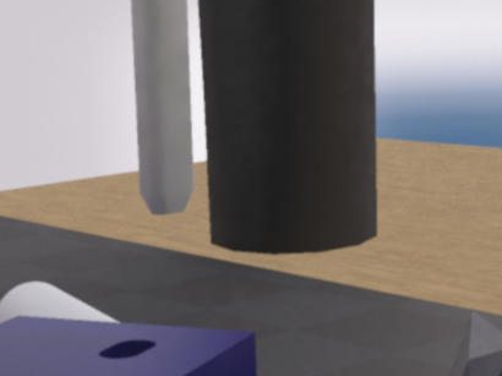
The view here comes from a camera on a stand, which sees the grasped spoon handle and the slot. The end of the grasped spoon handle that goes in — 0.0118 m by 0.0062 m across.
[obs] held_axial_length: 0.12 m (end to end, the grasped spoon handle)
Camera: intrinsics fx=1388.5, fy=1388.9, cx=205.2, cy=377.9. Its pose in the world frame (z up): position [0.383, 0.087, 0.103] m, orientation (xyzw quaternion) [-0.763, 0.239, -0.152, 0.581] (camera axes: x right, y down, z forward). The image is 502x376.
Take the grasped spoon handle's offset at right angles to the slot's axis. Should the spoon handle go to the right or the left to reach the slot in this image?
The left
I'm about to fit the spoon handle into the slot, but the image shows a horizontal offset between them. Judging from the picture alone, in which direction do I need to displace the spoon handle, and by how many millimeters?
Left, 9.1 mm.
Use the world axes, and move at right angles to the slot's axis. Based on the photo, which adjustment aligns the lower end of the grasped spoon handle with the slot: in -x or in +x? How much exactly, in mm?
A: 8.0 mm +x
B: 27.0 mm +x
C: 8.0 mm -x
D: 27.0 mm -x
C
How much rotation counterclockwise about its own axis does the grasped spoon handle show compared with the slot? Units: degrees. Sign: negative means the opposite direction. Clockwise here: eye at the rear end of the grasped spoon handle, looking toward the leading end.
-17
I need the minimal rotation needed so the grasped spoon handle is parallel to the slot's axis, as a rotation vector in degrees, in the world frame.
[0, -1, 0]
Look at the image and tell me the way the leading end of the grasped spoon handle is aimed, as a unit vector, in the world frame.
[-0.02, -0.01, -1.00]
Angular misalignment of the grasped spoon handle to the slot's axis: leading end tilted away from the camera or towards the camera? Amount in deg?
towards, 1°
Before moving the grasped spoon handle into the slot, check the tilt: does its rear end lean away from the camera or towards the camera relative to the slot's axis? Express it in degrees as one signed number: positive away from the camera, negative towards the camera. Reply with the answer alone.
1
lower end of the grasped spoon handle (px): (168, 212)
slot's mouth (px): (127, 349)
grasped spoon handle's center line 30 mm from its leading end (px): (161, 45)
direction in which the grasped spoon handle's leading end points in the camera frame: [0.03, 0.96, 0.26]
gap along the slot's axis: 25.5 mm
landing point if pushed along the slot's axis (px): (175, 345)
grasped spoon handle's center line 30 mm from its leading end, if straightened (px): (158, 45)
